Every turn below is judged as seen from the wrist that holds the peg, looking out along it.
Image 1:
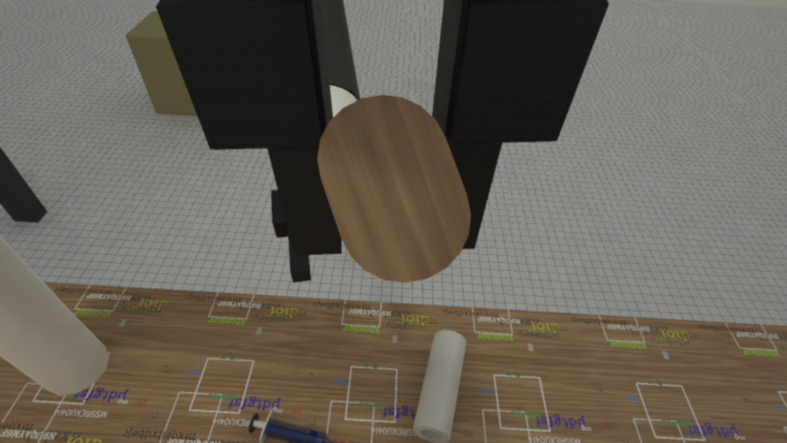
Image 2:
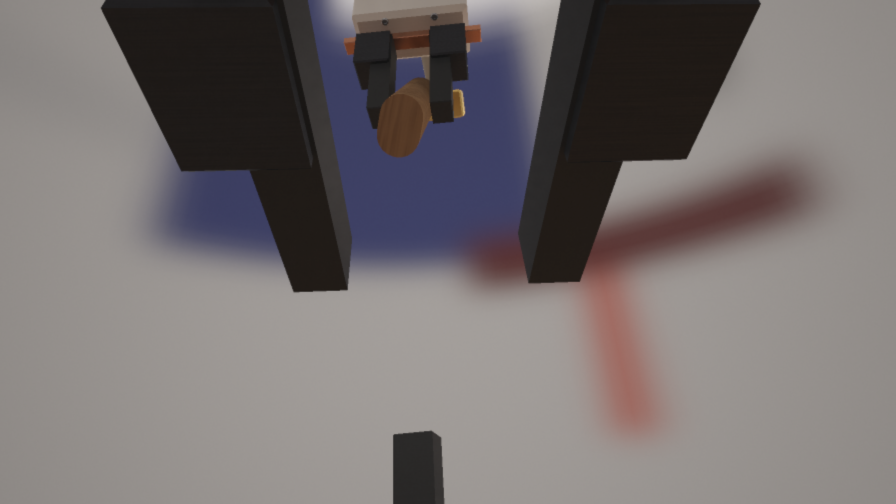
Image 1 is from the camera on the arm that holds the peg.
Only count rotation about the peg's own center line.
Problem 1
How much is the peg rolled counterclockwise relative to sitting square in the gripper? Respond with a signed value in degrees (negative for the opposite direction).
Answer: 17
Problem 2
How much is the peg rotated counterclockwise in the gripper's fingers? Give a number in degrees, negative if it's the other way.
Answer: 17
